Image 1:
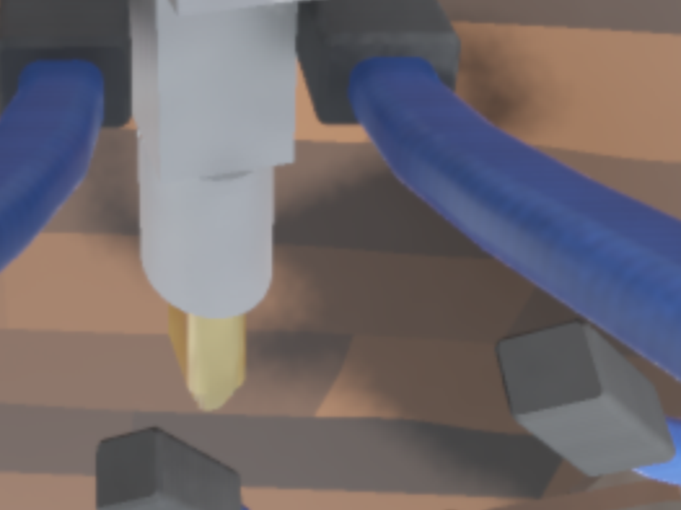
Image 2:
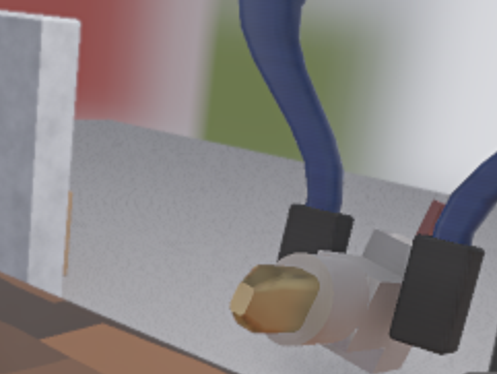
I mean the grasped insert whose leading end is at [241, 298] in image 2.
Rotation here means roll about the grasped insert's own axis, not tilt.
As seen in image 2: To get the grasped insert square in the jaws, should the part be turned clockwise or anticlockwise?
anticlockwise

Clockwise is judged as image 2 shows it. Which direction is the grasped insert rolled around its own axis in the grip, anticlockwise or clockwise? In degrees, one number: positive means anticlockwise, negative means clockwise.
-11

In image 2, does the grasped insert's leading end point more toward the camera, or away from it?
toward

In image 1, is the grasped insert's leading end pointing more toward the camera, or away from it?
away
